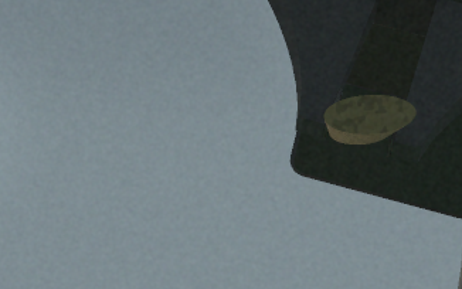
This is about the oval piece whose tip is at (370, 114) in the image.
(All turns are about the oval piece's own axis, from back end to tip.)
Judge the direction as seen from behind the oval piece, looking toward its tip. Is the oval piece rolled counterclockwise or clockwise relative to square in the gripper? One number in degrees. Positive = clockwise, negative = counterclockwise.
18
